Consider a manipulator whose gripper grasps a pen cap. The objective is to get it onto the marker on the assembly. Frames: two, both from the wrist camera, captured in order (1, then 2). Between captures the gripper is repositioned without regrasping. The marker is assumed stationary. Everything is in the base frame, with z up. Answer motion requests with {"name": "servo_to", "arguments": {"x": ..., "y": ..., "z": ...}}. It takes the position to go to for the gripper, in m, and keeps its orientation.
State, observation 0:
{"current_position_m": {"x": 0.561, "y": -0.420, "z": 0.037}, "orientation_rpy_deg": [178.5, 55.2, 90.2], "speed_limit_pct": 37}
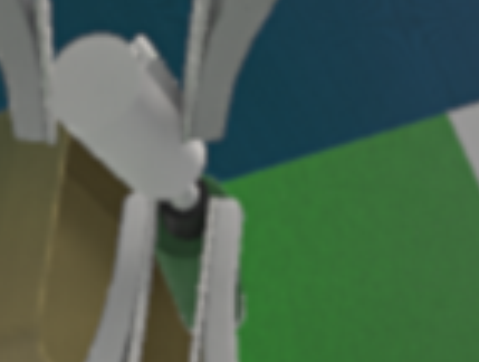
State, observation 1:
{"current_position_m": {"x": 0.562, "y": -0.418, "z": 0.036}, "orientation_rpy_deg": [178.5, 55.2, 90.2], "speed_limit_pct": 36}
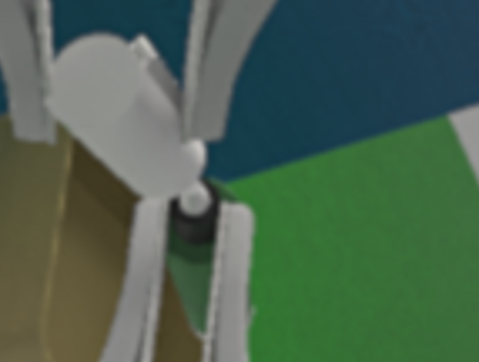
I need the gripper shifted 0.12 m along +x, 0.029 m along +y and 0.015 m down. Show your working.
Now at {"x": 0.562, "y": -0.418, "z": 0.036}
Move by {"x": 0.120, "y": 0.029, "z": -0.015}
x: 0.562 + 0.120 = 0.682
y: -0.418 + 0.029 = -0.389
z: 0.036 - 0.015 = 0.021
=> {"name": "servo_to", "arguments": {"x": 0.682, "y": -0.389, "z": 0.021}}
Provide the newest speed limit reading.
36%
